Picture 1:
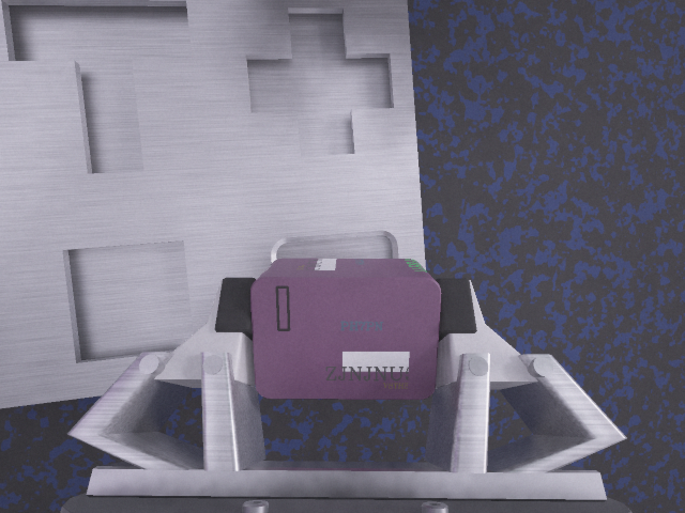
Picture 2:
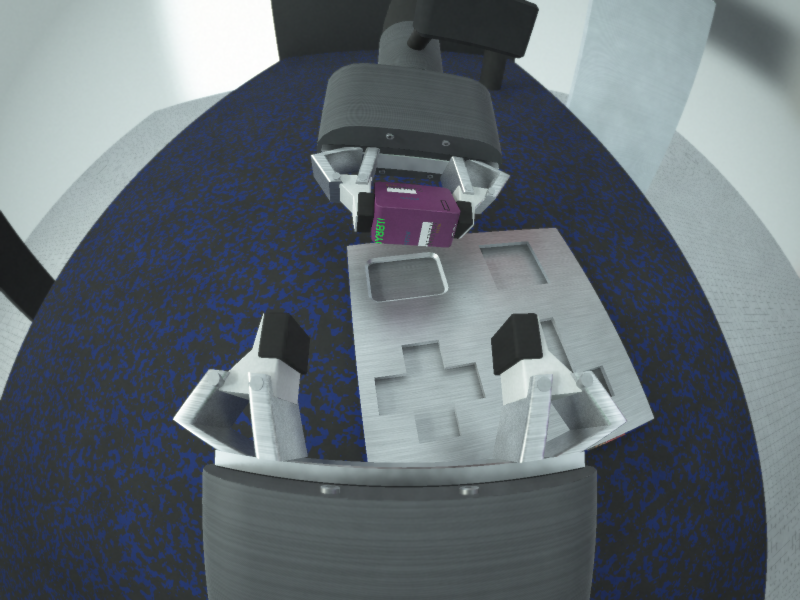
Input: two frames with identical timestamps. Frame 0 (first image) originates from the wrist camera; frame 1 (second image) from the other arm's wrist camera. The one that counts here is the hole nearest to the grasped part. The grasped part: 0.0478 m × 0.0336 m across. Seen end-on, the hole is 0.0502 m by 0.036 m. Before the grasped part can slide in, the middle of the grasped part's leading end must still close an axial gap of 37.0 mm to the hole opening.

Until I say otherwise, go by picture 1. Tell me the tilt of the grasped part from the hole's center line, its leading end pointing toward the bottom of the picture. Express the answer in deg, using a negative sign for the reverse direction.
-9
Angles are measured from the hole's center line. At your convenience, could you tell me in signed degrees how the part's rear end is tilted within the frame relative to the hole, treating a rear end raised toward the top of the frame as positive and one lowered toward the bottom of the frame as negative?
-9°
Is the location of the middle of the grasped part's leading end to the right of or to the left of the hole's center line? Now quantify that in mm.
Left, 2.4 mm
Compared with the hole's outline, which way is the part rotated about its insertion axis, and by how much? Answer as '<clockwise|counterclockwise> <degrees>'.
clockwise 4
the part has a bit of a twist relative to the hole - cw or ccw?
cw
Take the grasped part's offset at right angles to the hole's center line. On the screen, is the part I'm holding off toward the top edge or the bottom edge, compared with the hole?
bottom
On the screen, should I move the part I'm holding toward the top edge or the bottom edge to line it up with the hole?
top
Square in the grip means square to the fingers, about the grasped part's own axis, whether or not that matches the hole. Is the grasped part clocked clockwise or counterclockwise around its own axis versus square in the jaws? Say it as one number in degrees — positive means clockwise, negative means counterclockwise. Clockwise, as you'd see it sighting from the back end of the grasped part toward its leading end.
0
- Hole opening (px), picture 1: x=338, y=280
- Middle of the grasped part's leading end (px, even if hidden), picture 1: x=345, y=309
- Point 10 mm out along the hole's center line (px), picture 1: x=341, y=283
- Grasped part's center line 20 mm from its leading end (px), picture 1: x=345, y=334
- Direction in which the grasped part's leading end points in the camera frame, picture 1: [0.01, -0.20, 0.98]
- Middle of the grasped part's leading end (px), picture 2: x=409, y=230
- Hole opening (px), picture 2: x=405, y=275
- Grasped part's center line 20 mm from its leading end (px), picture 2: x=414, y=201
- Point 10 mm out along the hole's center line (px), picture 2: x=405, y=265
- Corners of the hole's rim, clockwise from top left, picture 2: x=367, y=260, x=435, y=253, x=447, y=291, x=372, y=300
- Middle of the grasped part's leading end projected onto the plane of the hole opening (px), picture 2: x=408, y=269
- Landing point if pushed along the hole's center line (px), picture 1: x=332, y=293
